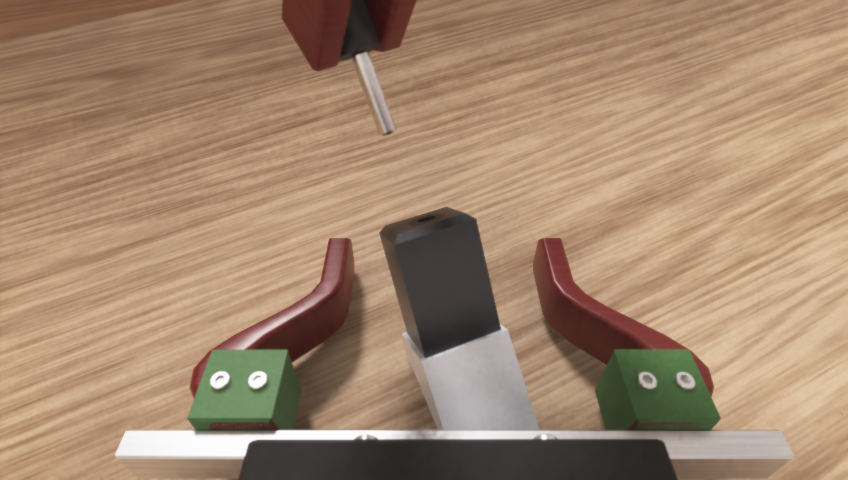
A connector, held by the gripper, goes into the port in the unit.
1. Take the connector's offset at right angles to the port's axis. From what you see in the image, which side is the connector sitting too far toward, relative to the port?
The left

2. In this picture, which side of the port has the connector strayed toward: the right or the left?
It has strayed toward the left.

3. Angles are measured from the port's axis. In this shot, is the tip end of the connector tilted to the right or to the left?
It's tilted to the right.

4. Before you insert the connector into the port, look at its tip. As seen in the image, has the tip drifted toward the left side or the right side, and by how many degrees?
The right side, 5.9 degrees

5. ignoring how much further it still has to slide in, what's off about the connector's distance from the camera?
it's too close
